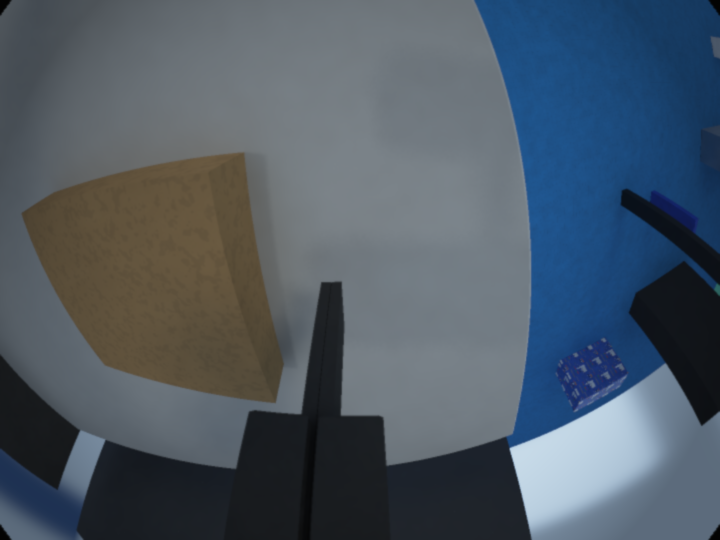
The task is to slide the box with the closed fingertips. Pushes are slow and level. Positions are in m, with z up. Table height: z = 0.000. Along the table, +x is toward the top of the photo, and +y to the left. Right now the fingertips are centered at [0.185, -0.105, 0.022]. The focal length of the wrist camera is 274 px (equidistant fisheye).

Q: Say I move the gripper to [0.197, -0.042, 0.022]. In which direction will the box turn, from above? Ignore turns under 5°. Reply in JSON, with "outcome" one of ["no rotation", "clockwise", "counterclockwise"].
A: {"outcome": "counterclockwise"}
